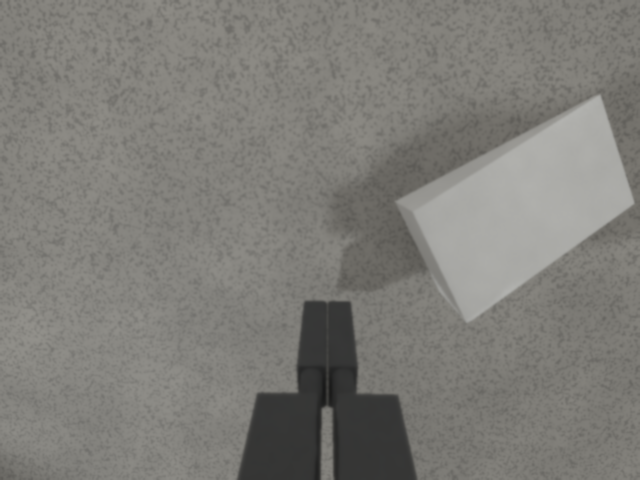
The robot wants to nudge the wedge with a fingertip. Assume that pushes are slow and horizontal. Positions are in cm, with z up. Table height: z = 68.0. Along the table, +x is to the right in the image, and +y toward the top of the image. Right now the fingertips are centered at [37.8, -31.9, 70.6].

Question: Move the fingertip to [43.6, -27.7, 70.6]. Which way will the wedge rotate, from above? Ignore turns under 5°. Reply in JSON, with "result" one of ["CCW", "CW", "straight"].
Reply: {"result": "CW"}

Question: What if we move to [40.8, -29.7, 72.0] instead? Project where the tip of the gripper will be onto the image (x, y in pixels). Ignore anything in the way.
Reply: [406, 285]

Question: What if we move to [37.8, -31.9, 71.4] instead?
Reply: [327, 329]
